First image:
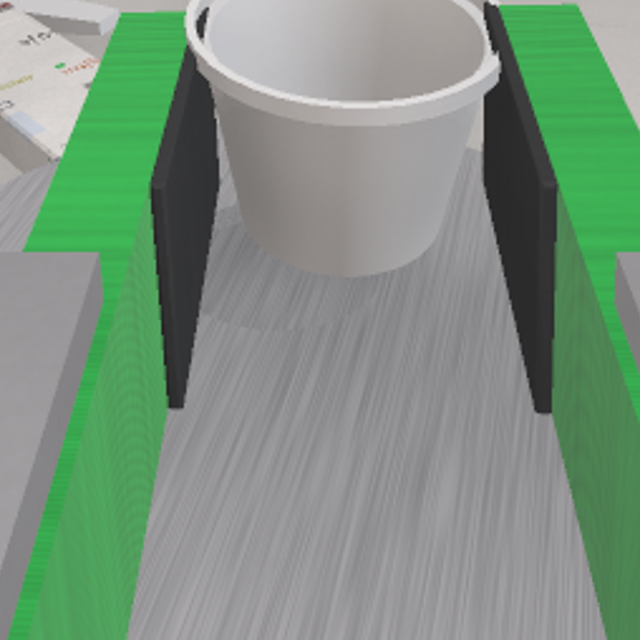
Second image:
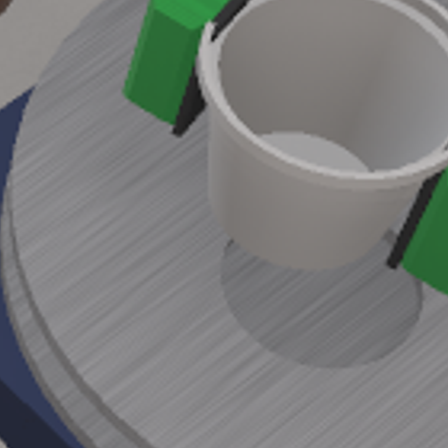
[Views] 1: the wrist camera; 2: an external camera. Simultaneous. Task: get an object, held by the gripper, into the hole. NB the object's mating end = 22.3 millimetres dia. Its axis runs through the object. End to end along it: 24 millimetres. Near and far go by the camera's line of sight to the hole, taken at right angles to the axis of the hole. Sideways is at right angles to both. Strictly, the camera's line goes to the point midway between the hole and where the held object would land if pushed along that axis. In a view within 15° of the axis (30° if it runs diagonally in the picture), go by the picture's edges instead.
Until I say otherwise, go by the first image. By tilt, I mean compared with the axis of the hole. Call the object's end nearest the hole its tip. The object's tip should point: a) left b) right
b

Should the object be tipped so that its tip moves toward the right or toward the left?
Its tip should move toward the right.

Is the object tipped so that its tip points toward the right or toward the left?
Its tip points toward the left.

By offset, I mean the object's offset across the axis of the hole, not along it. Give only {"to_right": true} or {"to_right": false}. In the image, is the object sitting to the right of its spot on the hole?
{"to_right": true}

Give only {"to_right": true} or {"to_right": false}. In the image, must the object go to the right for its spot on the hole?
{"to_right": false}

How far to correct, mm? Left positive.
7.2 mm

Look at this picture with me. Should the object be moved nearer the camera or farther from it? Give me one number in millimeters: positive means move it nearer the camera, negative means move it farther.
-2.9 mm

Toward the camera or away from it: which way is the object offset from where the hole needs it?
Toward

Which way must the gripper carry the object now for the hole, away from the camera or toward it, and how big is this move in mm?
Away from the camera, 2.9 mm.

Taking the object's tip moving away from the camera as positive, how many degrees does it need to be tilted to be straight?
-5°

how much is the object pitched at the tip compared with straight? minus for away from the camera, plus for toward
-5°

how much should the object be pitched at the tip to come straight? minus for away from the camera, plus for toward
+5°
